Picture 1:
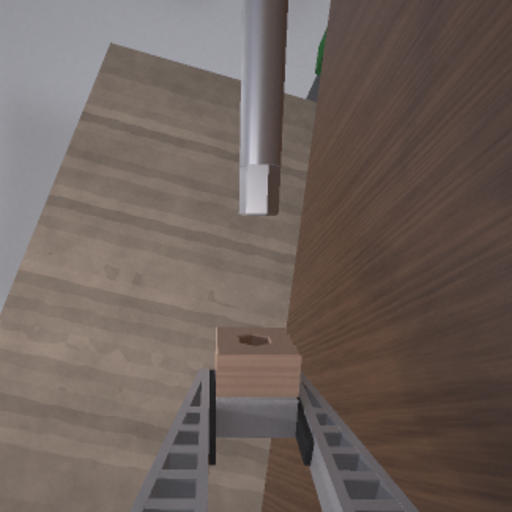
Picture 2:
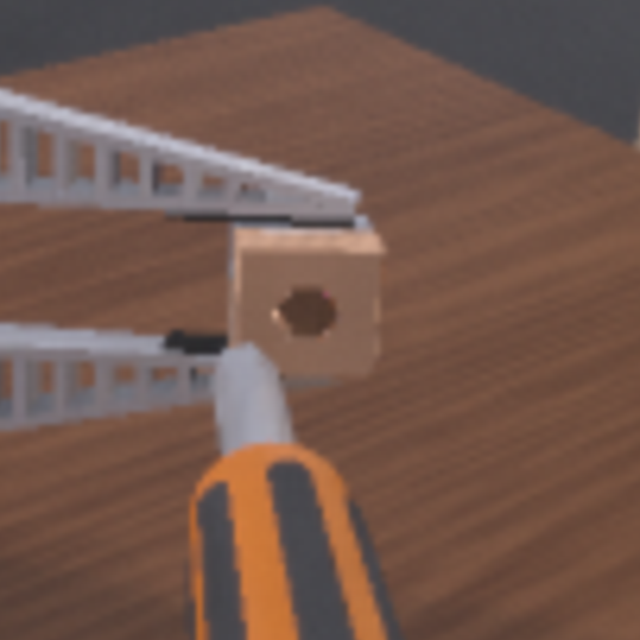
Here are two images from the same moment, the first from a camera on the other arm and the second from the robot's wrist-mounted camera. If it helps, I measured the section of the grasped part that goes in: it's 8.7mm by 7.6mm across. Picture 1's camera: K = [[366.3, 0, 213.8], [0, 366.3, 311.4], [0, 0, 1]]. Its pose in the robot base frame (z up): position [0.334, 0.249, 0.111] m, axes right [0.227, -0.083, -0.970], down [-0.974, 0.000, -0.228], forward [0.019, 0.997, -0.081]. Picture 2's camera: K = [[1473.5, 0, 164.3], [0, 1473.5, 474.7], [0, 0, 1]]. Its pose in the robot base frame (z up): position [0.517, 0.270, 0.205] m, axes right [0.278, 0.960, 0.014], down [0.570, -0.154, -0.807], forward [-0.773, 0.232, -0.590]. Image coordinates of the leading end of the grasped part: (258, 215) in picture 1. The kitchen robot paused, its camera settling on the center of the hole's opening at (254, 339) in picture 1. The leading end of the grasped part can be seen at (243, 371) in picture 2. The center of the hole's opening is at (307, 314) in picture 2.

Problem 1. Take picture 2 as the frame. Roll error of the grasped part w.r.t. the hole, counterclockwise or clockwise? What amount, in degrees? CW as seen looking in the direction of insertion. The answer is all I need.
Counterclockwise, 16°

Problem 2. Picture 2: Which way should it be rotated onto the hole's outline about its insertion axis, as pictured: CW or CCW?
CW

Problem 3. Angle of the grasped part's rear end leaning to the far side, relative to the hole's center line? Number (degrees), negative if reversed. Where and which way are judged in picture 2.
-1

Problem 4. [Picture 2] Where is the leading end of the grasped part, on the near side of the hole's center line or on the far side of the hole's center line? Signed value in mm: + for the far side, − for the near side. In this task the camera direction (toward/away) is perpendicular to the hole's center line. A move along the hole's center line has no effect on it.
-4.9

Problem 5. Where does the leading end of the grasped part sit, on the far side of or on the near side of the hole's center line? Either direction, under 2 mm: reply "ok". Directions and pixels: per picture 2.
Near side

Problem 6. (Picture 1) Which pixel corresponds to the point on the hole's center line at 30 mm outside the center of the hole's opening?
(258, 227)

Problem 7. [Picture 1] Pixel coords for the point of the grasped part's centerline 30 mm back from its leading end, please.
(263, 59)

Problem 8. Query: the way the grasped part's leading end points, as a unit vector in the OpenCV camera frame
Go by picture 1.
[0.00, 0.96, 0.27]

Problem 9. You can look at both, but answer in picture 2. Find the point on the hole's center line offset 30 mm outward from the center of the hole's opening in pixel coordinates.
(327, 377)

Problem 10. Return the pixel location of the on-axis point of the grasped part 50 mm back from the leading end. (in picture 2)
(271, 523)

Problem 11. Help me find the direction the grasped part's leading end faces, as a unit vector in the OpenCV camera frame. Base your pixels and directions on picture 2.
[-0.01, -0.38, 0.93]

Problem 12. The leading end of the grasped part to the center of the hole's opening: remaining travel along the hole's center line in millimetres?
33.1 mm

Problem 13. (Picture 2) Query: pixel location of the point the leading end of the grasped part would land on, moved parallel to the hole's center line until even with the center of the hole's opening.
(232, 302)

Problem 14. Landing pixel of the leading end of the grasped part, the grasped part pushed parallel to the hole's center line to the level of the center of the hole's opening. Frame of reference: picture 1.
(252, 355)

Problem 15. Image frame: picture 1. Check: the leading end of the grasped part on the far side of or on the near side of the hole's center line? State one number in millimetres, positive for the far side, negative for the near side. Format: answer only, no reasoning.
-11.9
